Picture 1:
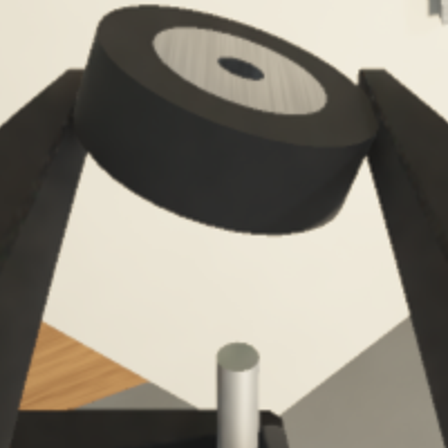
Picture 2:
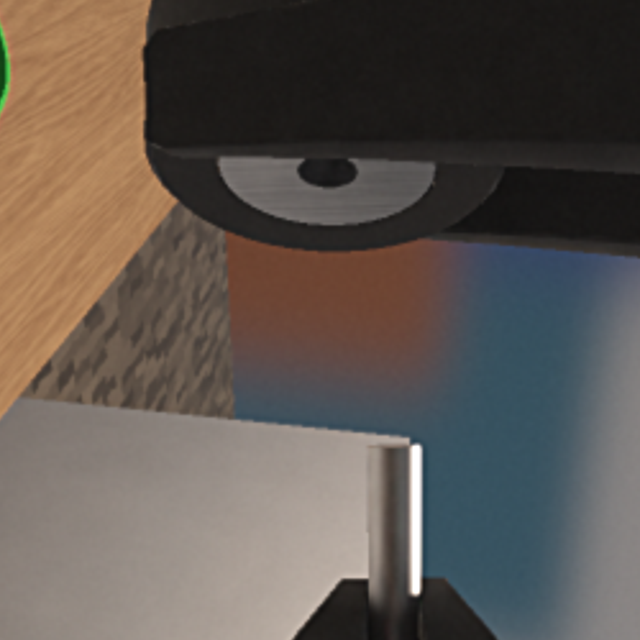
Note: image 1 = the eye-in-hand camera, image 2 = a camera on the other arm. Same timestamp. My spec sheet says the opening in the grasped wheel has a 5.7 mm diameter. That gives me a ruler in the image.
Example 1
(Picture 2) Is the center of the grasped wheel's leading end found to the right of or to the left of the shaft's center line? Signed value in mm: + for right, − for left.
-6.3
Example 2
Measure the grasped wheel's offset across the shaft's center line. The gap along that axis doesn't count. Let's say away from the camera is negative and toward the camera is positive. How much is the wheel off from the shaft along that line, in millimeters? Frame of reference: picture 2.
+2.9 mm
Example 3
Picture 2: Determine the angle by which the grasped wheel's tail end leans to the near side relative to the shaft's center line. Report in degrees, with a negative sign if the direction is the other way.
-18.9
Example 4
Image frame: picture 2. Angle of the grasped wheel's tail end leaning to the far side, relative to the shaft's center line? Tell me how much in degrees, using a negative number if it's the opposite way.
18.9
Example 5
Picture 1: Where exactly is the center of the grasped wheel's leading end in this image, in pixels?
(209, 154)
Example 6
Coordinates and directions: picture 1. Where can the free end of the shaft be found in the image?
(237, 356)
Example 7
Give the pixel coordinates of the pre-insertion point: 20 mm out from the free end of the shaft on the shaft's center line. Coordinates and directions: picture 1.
(238, 222)
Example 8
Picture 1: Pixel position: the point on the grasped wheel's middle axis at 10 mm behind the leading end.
(236, 80)
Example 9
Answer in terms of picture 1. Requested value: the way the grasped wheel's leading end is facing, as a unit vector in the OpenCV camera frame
[-0.32, 0.86, 0.39]
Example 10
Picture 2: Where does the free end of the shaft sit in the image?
(393, 445)
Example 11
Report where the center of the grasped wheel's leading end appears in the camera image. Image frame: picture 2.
(327, 171)
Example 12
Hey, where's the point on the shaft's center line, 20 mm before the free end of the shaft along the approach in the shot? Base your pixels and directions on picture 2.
(393, 240)
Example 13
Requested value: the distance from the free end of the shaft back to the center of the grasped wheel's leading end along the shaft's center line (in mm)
25.8
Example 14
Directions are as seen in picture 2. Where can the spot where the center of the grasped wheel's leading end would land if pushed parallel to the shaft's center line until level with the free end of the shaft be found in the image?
(331, 447)
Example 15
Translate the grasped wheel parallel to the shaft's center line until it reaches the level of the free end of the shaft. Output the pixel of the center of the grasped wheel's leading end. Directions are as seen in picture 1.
(211, 325)
